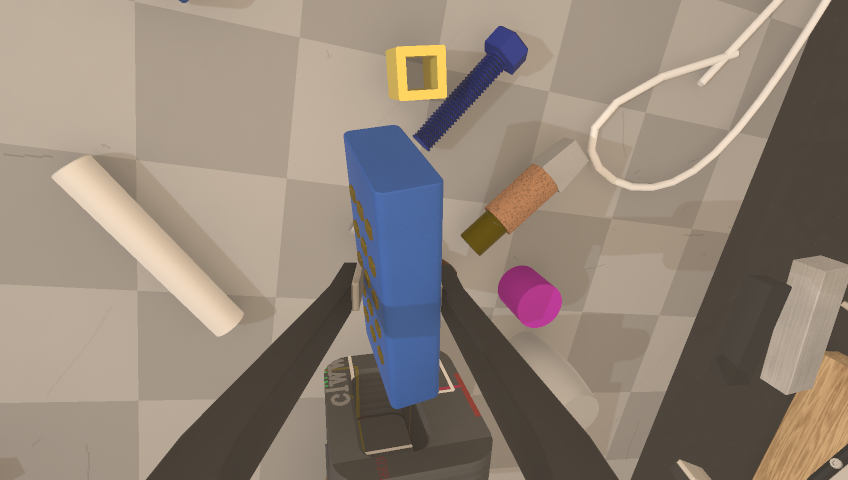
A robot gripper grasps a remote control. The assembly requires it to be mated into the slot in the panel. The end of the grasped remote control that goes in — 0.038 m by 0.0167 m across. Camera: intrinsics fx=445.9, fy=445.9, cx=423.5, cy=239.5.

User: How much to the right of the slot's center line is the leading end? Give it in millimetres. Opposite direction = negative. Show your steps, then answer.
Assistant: Leading end at [400, 359], slot at [386, 405]
Gap along the axis ≈ 15.4 mm
Pushed straight in, it lands at [399, 395]
Its miss has a component of 12.4 px right
Scale that way ≈ 2.75 px/mm
Offset = 12.4 / 2.75 = 4.5 mm
So: 4.5
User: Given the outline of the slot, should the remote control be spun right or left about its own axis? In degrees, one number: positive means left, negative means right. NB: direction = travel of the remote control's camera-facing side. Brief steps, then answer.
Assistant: Across its leading end, its midline runs from [377, 366] to [422, 353]
Matched to the slot, that would run from [377, 364] to [422, 355]
So it's rolled about 5° right
So: 5
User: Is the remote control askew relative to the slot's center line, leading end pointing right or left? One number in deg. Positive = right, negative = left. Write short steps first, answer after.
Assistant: Leading end at [400, 359]
50 mm back along its center line: [393, 248]
If it were straight, that would be at [403, 227]
The difference has a component of 9.3 px left
At about 3.26 px/mm, that's 9.3 / 3.26 = 2.9 mm
Its rear end leans asin(2.9 / 50) = 3° that way, so its leading end points right
So: 3
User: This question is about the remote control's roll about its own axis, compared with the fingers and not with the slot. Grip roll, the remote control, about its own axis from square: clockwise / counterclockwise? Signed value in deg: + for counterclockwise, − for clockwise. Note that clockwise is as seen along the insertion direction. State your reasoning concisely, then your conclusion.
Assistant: Across its leading end, its midline runs from [377, 366] to [422, 353]
Square in the fingers, that would run from [376, 360] to [423, 359]
So it's rolled about 18° counterclockwise
So: 18
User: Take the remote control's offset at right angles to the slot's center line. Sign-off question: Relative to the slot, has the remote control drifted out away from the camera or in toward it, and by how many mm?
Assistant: Out away from the camera, 5.3 mm
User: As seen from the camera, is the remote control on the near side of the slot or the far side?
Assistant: far
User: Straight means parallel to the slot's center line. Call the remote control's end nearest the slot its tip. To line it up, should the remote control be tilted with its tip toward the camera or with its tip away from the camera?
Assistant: Tilt it 16° with its tip toward the camera.
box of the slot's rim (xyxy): [349, 366, 432, 456]
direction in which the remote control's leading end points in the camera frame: [0.01, 0.81, 0.59]
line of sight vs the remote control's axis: 39°
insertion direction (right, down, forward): [-0.04, 0.94, 0.33]
